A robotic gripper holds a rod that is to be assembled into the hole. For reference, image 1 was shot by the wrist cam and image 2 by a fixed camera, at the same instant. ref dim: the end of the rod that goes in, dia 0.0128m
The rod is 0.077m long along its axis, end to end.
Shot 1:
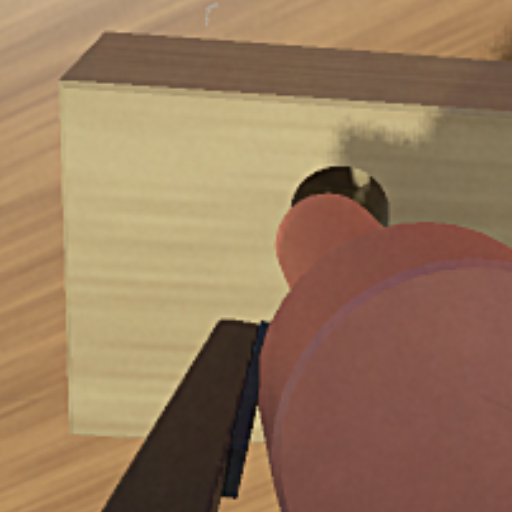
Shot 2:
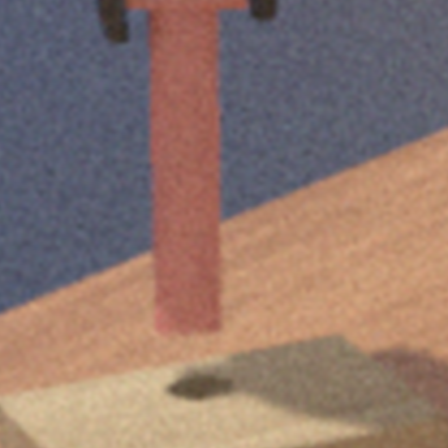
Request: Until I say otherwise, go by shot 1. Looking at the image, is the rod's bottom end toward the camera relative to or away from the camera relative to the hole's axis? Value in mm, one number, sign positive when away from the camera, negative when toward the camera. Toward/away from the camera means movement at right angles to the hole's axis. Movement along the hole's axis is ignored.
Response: -0.1
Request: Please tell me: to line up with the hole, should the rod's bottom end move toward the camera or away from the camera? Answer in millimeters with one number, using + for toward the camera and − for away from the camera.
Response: -0.1
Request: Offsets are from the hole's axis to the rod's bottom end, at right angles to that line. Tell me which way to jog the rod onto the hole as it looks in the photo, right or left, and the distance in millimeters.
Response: Right, 1.4 millimeters
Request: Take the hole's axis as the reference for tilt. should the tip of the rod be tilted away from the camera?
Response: no
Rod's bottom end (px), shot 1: (327, 244)
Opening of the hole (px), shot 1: (340, 212)
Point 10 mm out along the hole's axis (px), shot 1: (338, 240)
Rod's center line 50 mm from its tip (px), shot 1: (394, 342)
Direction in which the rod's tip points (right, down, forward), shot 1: [-0.22, -0.16, 0.96]
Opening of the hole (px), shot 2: (199, 387)
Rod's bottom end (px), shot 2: (188, 331)
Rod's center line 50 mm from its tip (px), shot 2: (184, 67)
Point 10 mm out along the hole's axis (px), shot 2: (196, 338)
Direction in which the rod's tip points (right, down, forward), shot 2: [0.01, 0.99, 0.12]
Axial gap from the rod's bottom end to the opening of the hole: 11.7 mm
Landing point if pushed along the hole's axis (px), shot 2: (192, 388)
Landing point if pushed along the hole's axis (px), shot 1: (329, 211)
